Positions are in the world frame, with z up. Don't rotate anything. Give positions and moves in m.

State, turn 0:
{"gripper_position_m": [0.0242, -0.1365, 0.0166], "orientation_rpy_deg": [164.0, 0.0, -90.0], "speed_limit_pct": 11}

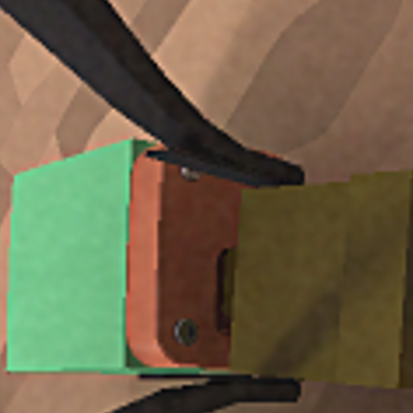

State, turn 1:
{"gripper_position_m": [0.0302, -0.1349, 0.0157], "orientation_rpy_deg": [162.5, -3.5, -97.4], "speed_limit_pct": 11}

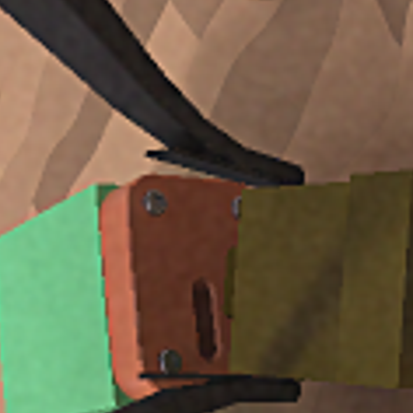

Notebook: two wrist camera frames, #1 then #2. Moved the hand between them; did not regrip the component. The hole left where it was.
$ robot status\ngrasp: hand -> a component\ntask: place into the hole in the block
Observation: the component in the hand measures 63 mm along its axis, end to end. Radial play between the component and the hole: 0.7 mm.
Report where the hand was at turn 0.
[0.0242, -0.1365, 0.0166]
